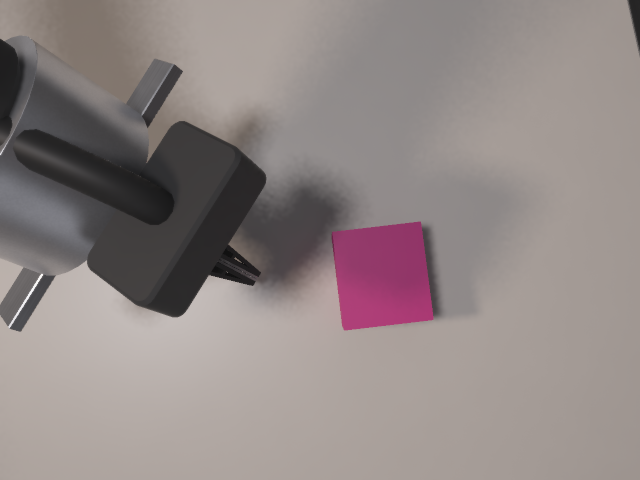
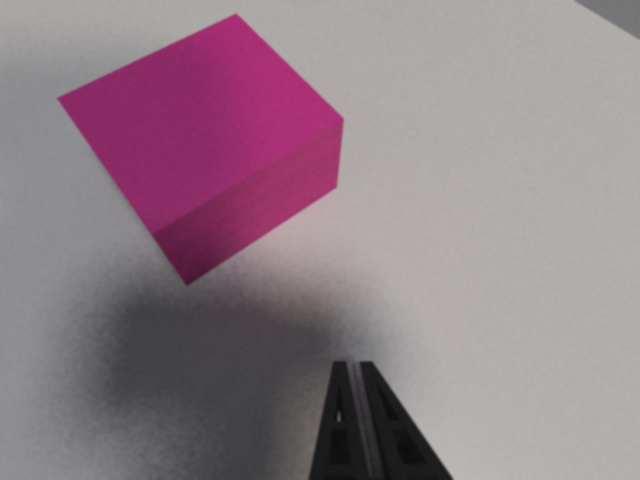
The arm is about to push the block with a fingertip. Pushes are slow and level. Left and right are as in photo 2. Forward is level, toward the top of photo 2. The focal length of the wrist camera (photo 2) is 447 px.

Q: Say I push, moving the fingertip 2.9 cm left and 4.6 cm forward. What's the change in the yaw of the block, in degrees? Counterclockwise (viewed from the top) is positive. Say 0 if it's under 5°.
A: 0

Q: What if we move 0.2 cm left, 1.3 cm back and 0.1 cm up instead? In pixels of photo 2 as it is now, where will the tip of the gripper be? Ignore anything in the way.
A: (346, 429)
